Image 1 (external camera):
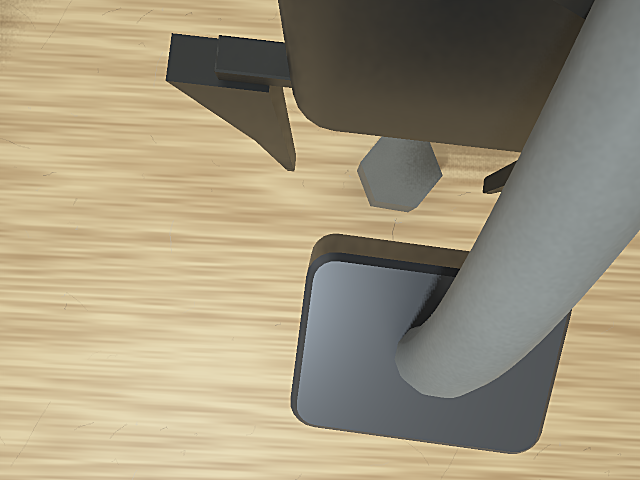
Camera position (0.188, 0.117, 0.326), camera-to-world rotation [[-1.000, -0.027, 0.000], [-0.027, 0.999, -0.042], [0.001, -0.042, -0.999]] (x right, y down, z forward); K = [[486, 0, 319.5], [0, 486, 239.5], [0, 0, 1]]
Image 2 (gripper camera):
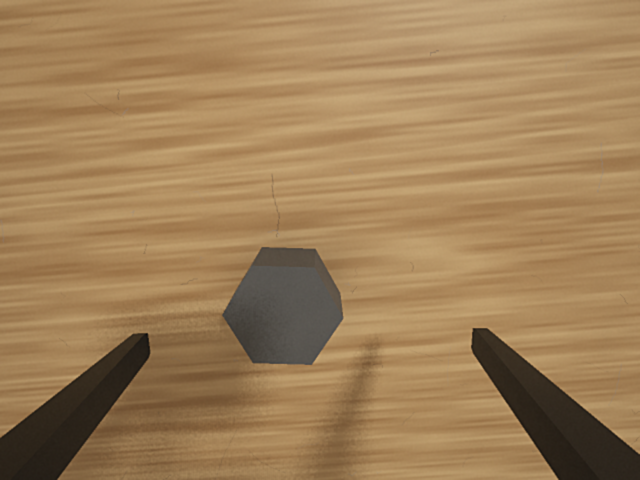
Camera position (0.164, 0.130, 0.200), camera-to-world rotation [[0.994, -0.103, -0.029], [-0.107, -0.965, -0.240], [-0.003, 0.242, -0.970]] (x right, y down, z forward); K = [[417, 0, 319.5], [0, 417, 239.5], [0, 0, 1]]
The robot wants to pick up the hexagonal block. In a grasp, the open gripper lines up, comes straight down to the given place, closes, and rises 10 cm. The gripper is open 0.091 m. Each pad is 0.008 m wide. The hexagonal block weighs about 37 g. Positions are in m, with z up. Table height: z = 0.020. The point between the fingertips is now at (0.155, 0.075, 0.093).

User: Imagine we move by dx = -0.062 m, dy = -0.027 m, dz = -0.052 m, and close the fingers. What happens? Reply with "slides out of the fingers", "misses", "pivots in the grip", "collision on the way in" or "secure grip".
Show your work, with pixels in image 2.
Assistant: Open fingertips: (69, 356) and (283, 352)
Their height above the table: 0.020 m
Way in: a finger hits the hexagonal block at (288, 363).
Answer: collision on the way in
